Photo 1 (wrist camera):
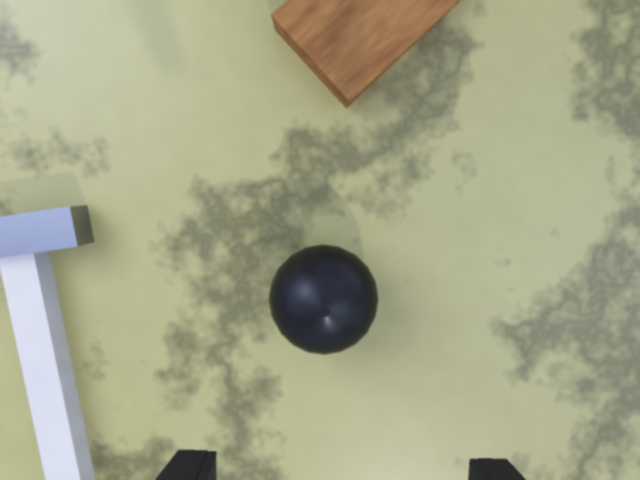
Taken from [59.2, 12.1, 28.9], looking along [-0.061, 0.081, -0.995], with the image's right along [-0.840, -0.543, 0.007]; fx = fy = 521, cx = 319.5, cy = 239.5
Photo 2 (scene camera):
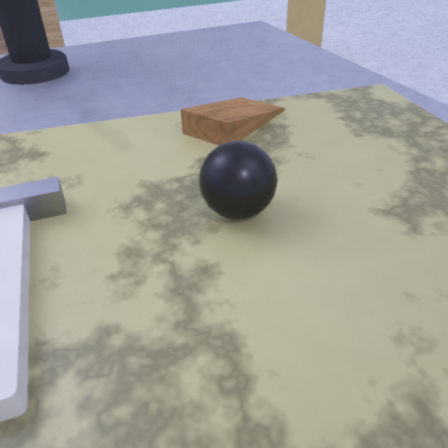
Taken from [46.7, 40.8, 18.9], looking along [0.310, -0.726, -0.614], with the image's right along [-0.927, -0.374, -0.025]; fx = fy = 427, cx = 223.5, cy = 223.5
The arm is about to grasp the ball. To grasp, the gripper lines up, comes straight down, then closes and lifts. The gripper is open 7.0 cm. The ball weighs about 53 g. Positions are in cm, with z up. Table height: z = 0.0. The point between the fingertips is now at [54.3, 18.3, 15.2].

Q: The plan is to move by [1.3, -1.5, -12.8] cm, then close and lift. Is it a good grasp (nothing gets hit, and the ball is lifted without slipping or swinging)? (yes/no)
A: yes

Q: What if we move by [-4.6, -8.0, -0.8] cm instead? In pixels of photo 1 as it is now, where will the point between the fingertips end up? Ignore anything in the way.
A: [629, 315]

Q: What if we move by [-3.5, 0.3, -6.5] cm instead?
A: [403, 434]

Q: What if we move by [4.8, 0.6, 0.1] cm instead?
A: [182, 398]
